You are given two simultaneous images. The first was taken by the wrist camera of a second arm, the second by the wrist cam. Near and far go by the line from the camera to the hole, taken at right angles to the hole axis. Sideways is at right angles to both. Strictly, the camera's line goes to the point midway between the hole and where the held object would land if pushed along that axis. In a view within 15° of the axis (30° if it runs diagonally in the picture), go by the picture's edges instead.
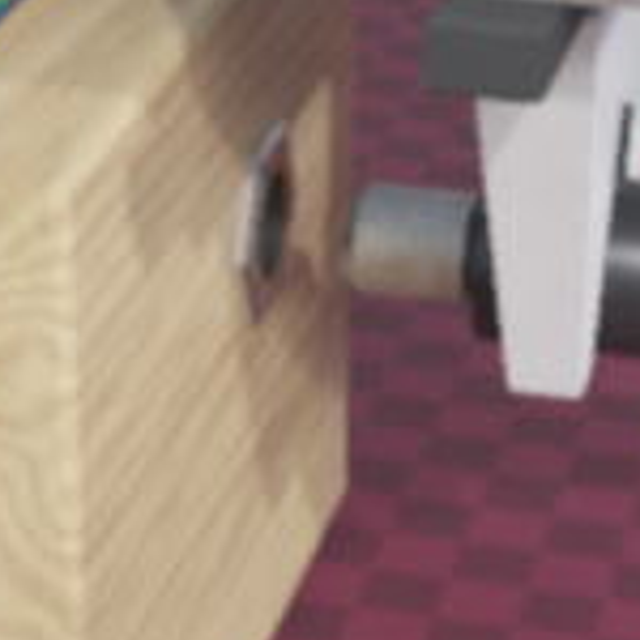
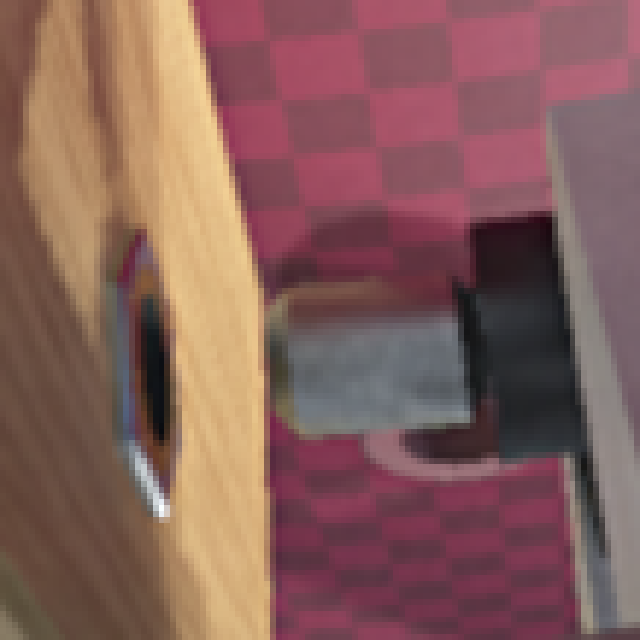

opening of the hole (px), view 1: (273, 225)
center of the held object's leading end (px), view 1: (350, 235)
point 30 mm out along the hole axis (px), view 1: (567, 259)
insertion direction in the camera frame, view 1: [-0.99, -0.13, 0.11]
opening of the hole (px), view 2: (155, 370)
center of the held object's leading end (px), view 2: (272, 363)
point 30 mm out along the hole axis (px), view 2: (603, 326)
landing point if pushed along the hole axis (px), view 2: (155, 369)
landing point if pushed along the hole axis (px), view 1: (273, 226)
